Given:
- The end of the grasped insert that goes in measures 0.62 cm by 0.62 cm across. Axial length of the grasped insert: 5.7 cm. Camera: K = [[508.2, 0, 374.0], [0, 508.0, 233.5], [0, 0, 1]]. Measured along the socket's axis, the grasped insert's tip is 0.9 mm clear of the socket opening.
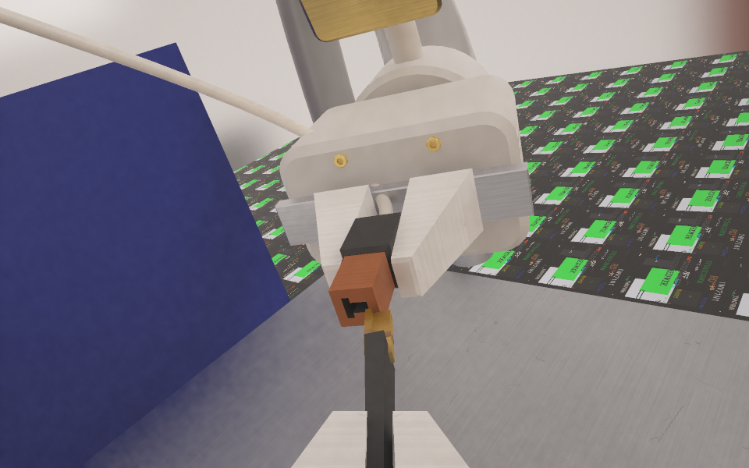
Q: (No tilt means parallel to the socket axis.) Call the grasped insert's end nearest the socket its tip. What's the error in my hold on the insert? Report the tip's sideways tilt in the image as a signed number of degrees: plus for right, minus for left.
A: -8.6°
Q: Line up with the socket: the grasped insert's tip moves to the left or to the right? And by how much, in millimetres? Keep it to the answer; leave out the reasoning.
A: 6 mm left
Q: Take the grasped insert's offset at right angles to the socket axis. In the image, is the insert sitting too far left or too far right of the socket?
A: Right
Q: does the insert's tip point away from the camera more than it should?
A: yes
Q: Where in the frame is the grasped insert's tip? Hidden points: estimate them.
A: (379, 316)
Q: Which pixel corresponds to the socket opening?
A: (356, 307)
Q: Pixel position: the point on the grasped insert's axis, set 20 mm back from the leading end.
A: (379, 363)
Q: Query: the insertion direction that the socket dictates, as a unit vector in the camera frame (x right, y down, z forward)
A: [0.21, -0.51, 0.84]
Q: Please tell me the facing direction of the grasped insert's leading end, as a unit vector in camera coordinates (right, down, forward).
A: [0.01, -0.38, 0.93]
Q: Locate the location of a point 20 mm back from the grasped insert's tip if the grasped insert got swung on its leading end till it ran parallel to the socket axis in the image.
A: (361, 373)
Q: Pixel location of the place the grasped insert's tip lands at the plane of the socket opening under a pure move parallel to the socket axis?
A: (380, 314)
